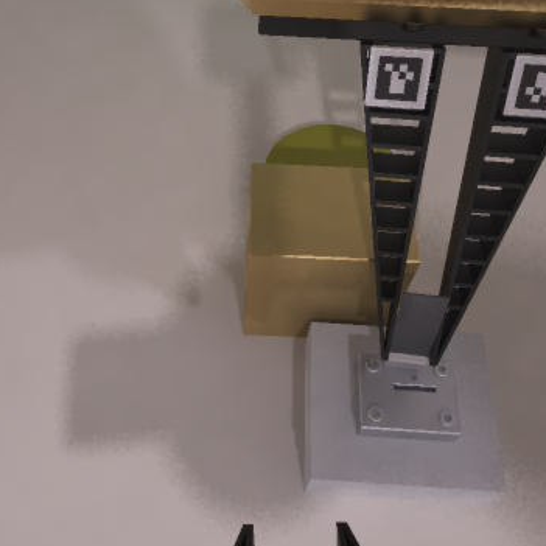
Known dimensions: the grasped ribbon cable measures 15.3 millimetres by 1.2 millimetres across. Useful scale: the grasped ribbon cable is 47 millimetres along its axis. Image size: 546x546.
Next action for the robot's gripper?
Swing the grasped ribbon cable's top 4° right and 7° down in the image, pivoting on its lower end. Twist it 6° counterclockwise, as seen from its top. Shift the grasped ribbon cable 3.4 mm right and 8.6 mm down in the image. Then guide it straight in.
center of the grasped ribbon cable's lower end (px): (404, 366)
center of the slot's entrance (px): (415, 388)
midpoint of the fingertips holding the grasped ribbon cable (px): (408, 355)
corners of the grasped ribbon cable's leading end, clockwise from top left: (384, 363), (424, 367), (424, 370), (384, 365)
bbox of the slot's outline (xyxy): [394, 384, 436, 392]
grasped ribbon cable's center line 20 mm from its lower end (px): (412, 339)
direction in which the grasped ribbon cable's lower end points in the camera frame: [0.04, 0.61, 0.79]
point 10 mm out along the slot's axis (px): (422, 378)
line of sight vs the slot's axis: 27°
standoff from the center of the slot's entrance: 0.9 mm
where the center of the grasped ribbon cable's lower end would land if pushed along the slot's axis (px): (403, 367)
